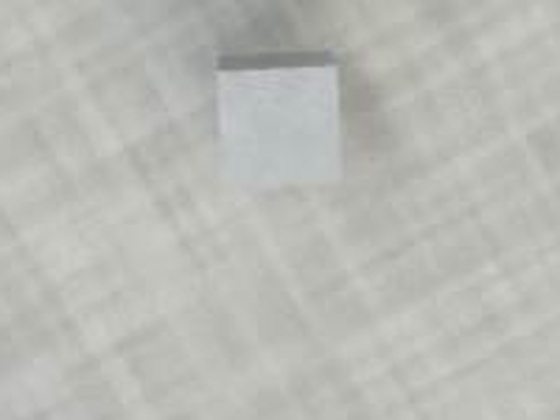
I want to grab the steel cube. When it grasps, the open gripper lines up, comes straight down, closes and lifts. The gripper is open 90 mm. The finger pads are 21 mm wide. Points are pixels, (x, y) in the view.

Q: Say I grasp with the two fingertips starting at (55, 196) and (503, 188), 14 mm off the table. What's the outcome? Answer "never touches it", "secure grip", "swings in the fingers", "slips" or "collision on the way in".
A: secure grip
